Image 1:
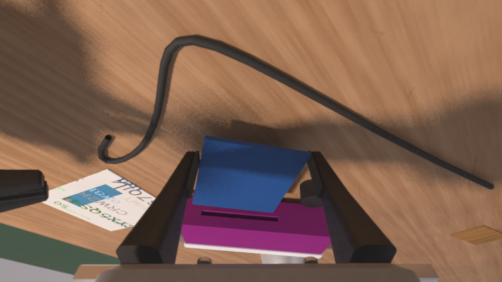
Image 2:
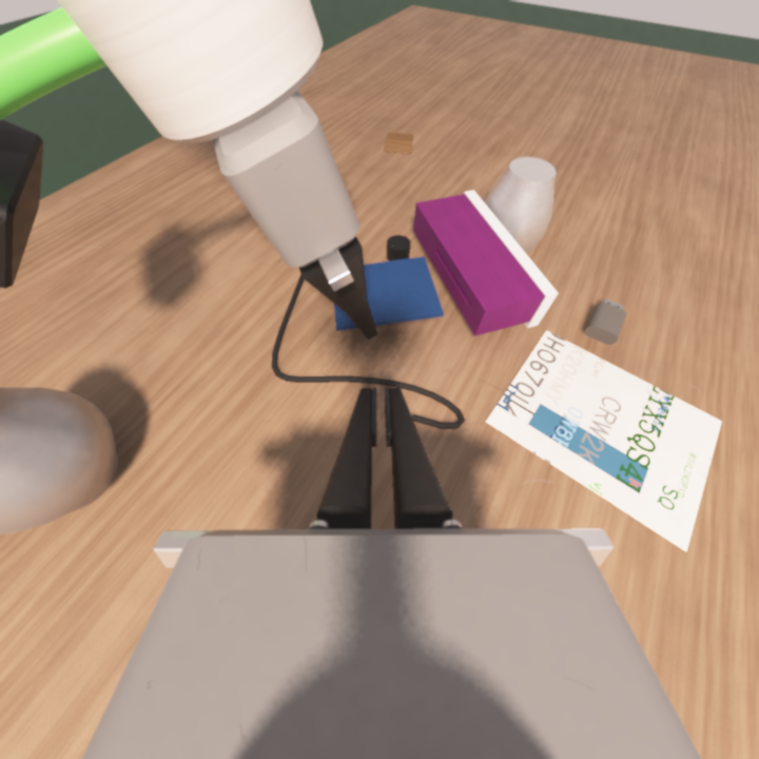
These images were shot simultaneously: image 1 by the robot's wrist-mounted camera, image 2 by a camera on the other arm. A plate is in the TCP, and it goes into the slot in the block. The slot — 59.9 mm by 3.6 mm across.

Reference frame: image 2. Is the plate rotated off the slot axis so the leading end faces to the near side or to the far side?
Near side
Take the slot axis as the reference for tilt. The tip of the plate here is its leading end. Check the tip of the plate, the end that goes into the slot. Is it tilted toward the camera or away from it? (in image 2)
Toward the camera
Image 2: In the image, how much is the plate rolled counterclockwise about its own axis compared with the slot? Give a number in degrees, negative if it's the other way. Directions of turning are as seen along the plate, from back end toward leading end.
4
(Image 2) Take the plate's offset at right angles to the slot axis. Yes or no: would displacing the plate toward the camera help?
No
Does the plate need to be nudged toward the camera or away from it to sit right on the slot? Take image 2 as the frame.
Away from it
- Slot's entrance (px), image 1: [240, 215]
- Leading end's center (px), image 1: [233, 206]
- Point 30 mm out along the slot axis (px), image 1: [241, 198]
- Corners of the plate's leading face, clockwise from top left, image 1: [192, 200], [272, 209], [272, 213], [192, 204]
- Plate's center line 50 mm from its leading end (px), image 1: [250, 167]
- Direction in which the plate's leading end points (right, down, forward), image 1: [-0.25, 0.65, 0.72]
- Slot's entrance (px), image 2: [451, 275]
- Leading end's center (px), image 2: [433, 284]
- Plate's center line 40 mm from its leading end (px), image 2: [376, 292]
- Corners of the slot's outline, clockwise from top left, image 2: [435, 246], [470, 303], [469, 306], [435, 250]
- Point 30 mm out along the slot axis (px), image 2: [412, 284]
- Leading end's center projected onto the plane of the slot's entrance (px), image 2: [455, 279]
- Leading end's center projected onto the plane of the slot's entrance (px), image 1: [233, 216]
